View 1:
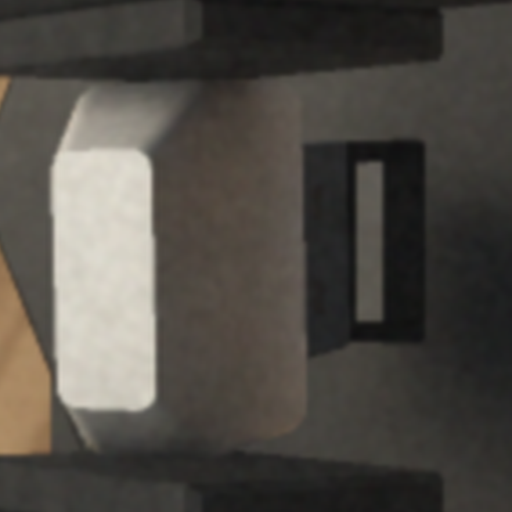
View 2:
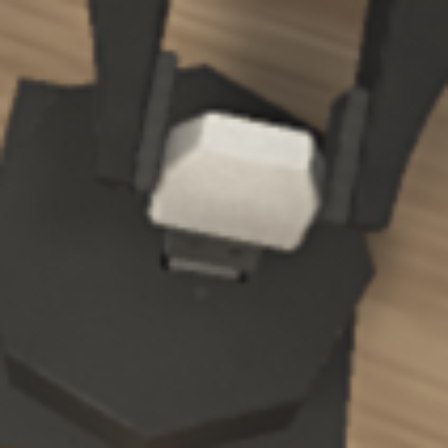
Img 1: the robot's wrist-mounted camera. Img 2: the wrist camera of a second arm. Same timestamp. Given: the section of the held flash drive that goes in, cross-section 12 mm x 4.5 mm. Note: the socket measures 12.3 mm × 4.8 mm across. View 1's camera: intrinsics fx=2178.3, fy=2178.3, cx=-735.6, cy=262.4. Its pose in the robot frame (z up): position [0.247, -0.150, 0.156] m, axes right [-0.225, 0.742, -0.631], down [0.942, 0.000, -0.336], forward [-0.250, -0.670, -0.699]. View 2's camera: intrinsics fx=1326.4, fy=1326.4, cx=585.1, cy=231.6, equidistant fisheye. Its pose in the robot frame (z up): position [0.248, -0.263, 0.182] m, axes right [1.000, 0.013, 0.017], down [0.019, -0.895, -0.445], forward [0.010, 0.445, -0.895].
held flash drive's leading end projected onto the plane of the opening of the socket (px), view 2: (204, 272)
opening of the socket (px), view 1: (381, 241)
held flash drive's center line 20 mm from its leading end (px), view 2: (238, 184)
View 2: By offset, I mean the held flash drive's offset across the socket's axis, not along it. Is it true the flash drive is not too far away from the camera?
Yes
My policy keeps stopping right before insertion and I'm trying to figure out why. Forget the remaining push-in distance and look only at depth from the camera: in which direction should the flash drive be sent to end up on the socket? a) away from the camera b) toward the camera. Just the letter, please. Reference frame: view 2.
a
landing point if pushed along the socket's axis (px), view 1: (347, 245)
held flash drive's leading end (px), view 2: (210, 249)
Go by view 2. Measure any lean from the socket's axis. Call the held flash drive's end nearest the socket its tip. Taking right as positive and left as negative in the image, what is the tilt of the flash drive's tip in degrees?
-4°
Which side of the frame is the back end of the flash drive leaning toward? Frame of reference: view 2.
Right
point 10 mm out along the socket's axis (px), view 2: (213, 229)
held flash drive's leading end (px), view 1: (307, 244)
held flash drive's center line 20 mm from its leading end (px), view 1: (184, 265)
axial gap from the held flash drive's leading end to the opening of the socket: 7.8 mm
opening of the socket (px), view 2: (205, 260)
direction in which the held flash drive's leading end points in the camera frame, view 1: [0.67, -0.06, 0.74]
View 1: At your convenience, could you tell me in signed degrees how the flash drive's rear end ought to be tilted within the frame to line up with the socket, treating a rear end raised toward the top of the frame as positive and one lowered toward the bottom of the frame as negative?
+4°
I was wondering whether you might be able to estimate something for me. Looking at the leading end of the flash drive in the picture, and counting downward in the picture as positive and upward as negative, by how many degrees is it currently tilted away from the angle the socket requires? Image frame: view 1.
-4°
